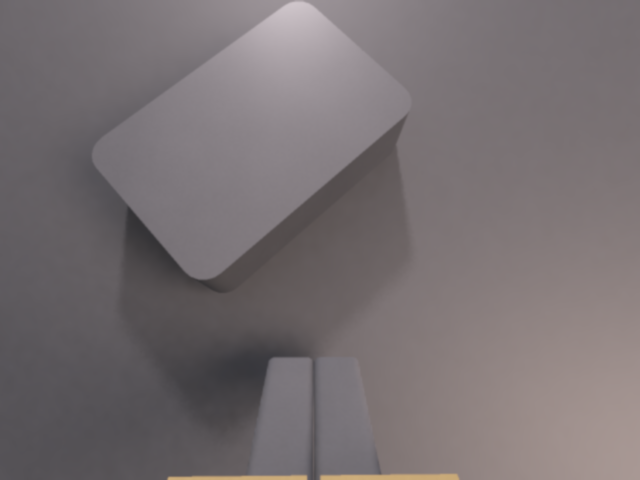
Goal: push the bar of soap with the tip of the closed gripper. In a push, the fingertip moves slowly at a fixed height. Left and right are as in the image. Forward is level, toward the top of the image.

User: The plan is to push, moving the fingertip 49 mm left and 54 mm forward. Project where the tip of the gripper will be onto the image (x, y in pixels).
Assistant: (159, 199)

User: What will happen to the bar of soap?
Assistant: It slides, and turns clockwise by about 35° (seen from above).

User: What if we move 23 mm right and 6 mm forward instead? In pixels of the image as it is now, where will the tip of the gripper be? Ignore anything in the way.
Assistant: (393, 360)
